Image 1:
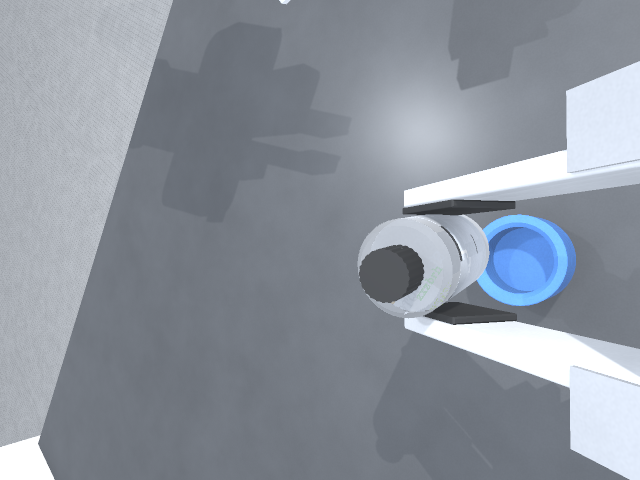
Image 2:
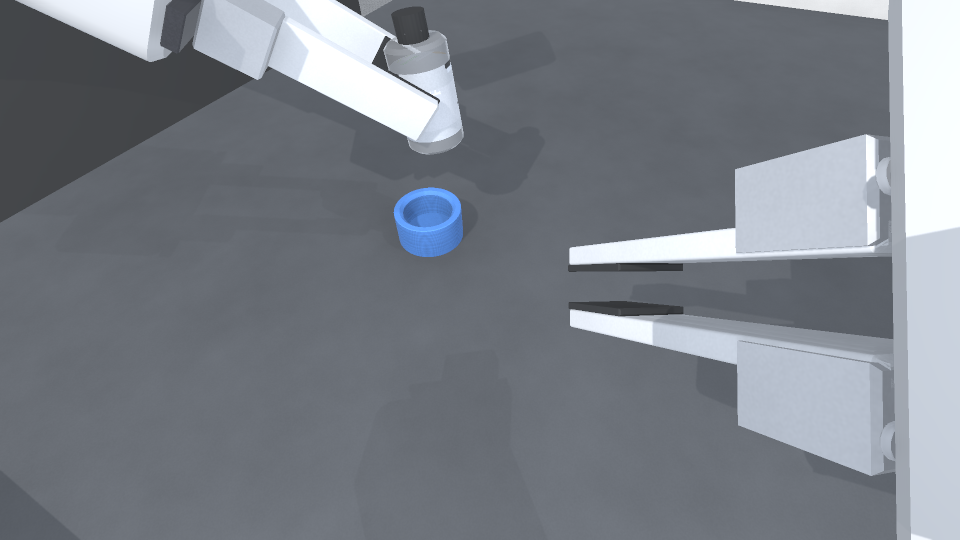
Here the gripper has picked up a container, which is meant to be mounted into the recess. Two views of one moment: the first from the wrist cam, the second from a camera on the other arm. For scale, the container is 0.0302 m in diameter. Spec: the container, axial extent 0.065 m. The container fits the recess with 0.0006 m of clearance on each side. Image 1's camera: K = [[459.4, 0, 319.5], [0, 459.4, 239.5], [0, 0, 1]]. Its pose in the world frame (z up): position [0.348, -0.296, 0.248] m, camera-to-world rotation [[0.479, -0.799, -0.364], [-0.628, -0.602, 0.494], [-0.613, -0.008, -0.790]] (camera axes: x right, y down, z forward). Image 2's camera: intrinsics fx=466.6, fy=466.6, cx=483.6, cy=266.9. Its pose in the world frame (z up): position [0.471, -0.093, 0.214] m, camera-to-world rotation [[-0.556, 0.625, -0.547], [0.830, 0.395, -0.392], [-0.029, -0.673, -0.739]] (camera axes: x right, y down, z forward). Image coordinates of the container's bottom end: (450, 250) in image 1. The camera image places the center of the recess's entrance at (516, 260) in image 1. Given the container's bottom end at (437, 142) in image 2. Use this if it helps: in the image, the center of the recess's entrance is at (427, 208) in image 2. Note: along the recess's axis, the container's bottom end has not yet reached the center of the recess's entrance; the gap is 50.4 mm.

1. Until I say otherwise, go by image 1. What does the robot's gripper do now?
Tilt the container's back end 6° up in the image and 6° away from the camera, pivoting on its leading end. Move the container 5.9 mm down in the image and 11.0 mm toward the camera. Then push it straight in.
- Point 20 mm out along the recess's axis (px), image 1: (503, 261)
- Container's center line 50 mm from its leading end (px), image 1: (403, 268)
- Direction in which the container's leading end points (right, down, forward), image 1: [0.52, -0.09, 0.85]
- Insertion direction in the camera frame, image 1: [0.61, 0.01, 0.79]
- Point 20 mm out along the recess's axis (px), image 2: (423, 182)
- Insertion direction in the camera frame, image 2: [0.03, 0.67, 0.74]
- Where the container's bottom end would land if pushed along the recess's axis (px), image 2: (445, 212)
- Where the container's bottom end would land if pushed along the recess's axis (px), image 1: (491, 249)
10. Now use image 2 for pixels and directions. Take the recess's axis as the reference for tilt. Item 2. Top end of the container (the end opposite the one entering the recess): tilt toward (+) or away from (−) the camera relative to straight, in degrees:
-6°
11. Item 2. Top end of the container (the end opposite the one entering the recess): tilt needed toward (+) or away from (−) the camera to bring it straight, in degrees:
6°
